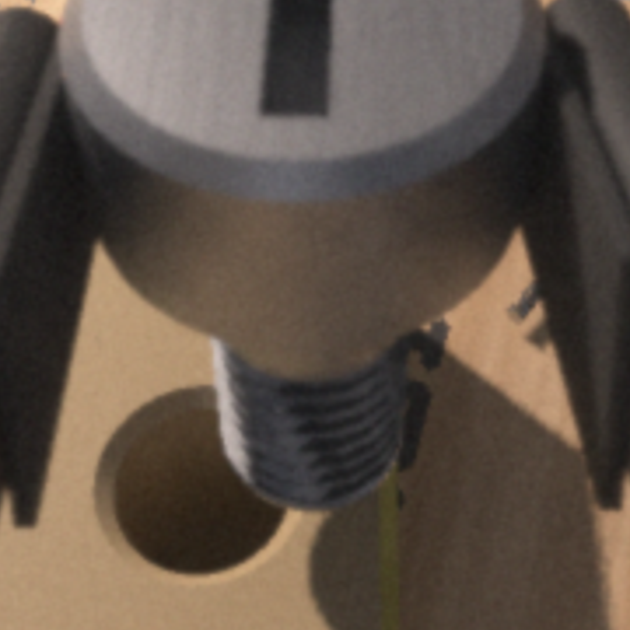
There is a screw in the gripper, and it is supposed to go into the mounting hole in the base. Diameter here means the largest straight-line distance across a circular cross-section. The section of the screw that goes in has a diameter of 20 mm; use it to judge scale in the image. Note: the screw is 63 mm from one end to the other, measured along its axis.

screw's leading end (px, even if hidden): [313, 431]
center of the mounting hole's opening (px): [200, 479]
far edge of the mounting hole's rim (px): [196, 400]
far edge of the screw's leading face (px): [304, 359]
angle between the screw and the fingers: 73°
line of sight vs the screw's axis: 31°
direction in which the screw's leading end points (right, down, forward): [0.03, 0.75, 0.66]

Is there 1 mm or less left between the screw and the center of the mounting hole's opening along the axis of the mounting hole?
no
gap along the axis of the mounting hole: 10.3 mm
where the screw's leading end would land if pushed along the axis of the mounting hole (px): [314, 479]
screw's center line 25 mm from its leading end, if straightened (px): [308, 292]

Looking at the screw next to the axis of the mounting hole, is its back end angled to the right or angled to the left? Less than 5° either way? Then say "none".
none

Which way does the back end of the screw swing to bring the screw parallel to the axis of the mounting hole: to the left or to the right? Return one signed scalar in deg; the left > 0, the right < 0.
0

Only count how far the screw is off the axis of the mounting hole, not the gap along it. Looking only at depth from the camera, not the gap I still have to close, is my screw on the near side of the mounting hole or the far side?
It's on the near side.

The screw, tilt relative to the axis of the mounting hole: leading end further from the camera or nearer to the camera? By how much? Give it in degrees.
0°
